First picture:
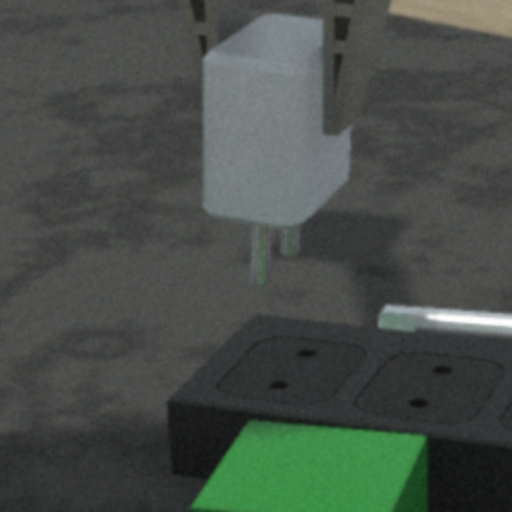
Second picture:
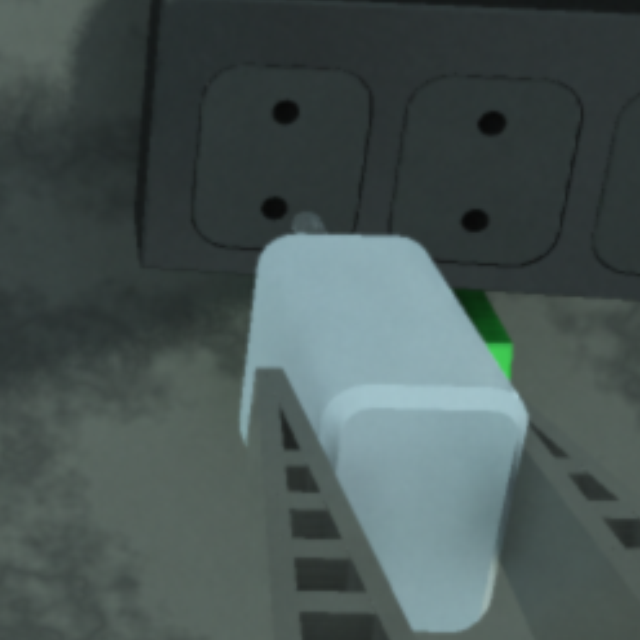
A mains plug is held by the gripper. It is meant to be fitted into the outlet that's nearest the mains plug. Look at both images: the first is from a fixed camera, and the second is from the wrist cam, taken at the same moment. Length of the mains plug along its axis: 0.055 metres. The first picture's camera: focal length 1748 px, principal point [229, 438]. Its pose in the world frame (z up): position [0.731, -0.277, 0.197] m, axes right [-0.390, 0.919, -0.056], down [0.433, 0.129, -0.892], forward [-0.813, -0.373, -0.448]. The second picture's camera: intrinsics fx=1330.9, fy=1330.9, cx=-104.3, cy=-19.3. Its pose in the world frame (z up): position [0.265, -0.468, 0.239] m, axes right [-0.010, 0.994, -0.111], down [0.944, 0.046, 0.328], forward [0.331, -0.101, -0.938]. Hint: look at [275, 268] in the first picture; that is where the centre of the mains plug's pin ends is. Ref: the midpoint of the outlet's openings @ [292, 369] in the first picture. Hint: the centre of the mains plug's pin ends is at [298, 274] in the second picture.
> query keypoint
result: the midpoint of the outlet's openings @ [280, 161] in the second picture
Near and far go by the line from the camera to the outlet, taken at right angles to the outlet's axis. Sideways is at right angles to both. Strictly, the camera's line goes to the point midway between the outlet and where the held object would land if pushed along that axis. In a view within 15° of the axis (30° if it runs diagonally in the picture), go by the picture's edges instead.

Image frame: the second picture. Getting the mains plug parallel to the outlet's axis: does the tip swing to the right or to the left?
Right
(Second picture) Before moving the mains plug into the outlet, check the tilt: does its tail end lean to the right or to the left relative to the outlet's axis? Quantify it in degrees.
Right, 4.0 deg
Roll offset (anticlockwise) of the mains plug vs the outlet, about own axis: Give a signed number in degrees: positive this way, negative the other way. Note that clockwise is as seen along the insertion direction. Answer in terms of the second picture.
0.0
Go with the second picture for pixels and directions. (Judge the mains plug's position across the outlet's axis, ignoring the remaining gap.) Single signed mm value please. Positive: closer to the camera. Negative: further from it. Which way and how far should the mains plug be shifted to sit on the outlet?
5.1
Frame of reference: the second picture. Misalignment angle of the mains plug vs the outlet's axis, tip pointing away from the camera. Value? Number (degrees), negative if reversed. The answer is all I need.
-2.5
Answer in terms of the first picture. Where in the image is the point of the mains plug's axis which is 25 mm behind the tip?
[277, 166]
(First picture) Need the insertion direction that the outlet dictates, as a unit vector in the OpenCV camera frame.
[0.06, 0.89, 0.45]
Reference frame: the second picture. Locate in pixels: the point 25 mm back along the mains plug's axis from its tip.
[343, 371]
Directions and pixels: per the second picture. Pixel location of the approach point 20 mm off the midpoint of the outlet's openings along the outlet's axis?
[299, 216]
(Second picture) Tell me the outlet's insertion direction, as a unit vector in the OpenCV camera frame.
[0.11, -0.33, 0.94]
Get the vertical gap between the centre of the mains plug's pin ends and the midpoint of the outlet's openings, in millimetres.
28.2 mm
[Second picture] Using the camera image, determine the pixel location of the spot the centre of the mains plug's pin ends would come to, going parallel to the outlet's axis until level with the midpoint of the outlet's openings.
[271, 189]
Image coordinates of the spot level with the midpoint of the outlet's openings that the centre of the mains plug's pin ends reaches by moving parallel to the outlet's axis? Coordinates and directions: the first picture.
[280, 378]
